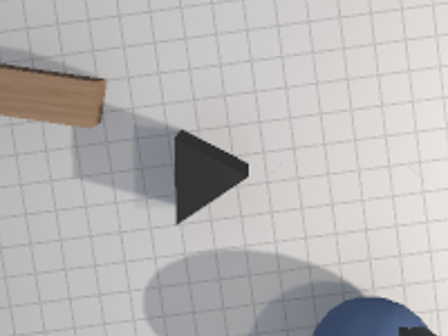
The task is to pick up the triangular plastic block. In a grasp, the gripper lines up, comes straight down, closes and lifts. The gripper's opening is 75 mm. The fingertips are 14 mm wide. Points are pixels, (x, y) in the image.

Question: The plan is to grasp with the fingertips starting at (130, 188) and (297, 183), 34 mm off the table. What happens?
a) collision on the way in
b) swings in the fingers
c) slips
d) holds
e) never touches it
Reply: e
